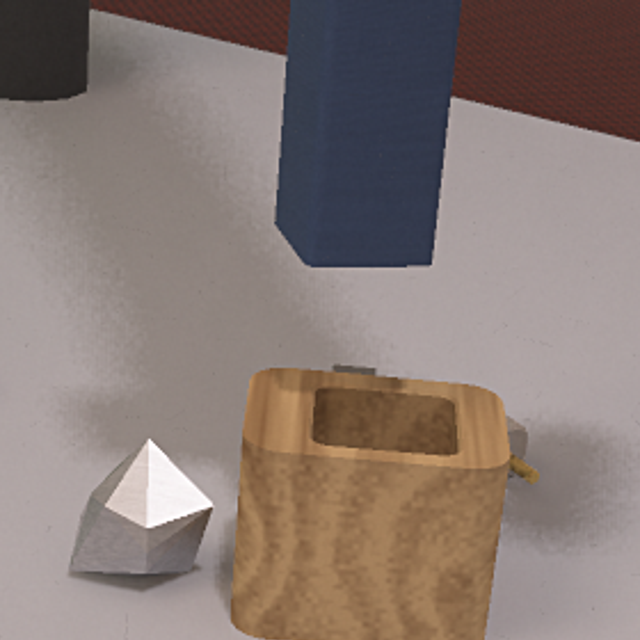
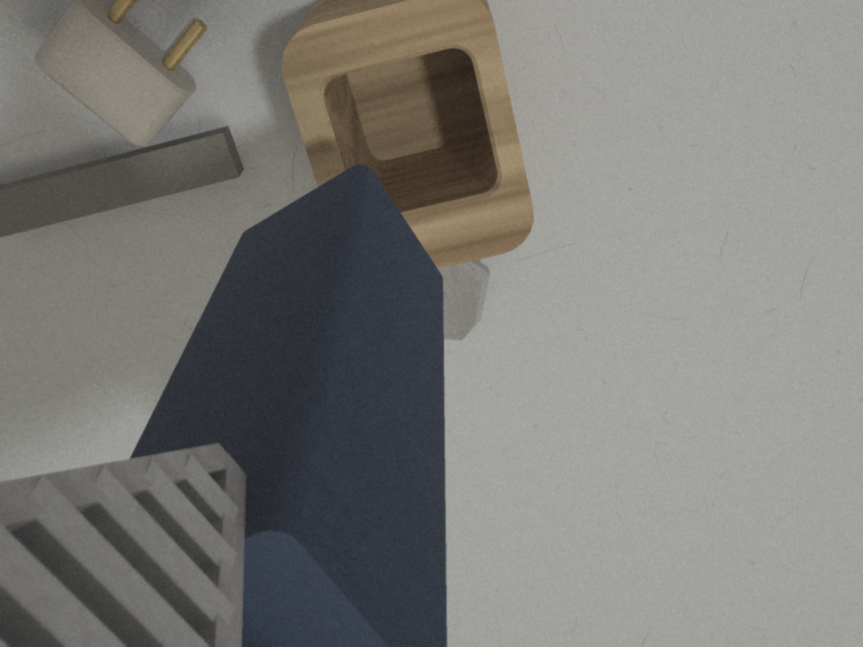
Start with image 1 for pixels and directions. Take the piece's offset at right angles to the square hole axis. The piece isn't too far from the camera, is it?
Yes, it is.
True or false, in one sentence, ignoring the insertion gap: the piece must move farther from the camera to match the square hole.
False, it must not move farther from the camera.
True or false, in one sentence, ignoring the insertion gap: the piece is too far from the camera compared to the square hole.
True, it is too far from the camera.
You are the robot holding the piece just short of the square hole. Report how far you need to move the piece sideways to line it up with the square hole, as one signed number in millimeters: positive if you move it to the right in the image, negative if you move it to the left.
+13 mm
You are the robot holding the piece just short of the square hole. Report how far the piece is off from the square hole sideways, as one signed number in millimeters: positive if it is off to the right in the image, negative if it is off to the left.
-13 mm
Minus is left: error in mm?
-13 mm
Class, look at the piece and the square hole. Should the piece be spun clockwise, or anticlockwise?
clockwise
